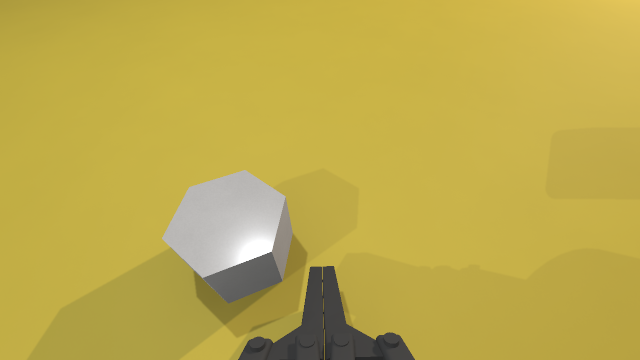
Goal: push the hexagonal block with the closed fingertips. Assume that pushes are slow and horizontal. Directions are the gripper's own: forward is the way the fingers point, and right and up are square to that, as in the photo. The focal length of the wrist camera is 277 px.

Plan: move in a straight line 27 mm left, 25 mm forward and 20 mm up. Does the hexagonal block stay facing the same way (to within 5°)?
No.

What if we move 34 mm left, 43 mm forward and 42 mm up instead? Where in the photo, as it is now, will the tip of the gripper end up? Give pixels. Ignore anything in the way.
[262, 182]

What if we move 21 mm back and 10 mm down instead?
[324, 336]
